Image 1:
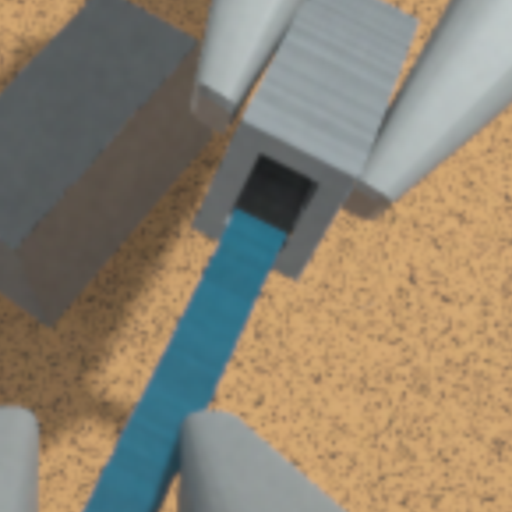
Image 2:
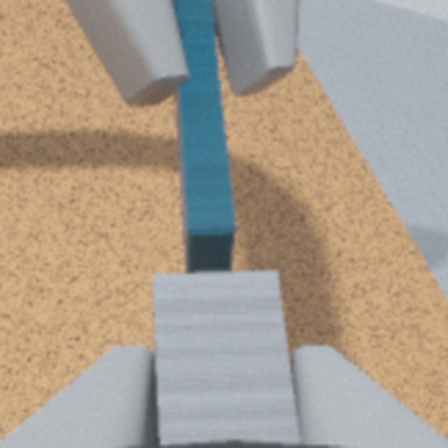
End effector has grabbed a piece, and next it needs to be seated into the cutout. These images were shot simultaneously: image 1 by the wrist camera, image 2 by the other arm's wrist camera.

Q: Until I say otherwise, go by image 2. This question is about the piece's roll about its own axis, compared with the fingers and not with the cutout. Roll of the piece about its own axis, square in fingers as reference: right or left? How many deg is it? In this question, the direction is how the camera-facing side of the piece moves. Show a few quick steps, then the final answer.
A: Across its tip, its midline runs from [190, 259] to [229, 258]
Square in the fingers, that would run from [191, 256] to [228, 261]
So it's rolled about 15° left
So: 15° left
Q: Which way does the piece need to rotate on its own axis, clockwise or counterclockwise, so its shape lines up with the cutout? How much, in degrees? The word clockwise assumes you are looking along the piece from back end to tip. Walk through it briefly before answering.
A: Across its tip, its midline runs from [190, 259] to [229, 258]
Matched to the cutout, that would run from [190, 259] to [229, 258]
So it's rolled about 0°
So: 0°
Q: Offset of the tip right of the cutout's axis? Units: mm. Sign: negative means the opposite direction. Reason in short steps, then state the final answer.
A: Tip at [210, 259], cutout at [211, 318]
Gap along the axis ≈ 10.5 mm
Pushed straight in, it lands at [215, 315]
Its miss has a component of 3.7 px right
Scale that way ≈ 6.82 px/mm
Offset = 3.7 / 6.82 = 0.5 mm
So: 0.5
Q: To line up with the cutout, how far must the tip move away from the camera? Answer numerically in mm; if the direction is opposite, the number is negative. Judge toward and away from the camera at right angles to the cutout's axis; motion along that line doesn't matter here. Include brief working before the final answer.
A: Image 2: tip at [210, 259], cutout at [211, 318]
Image 1: tip at [245, 250], cutout at [270, 204]
Let g be the gap along the axis, d the offset away from image 2's camera, and s the offset to the right in image 2
s ≈ 0.5 mm
In image 2 it looks 9.0 mm out along the axis: 0.82 g - 0.57 d = 9.0
In image 1 it looks 6.8 mm out along the axis: 0.69 g + 0.72 d - 0.09 s = 6.8
Solving: g = 10.6 mm, d = -0.6 mm
So: 0.6
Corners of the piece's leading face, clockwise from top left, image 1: [239, 210], [281, 231], [250, 288], [210, 267]
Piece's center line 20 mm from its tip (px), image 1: [193, 358]
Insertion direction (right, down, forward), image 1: [0.37, -0.61, 0.70]
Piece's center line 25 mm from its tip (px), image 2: [200, 142]
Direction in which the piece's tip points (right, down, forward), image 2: [0.07, 0.72, -0.69]
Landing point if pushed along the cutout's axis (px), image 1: [269, 199]
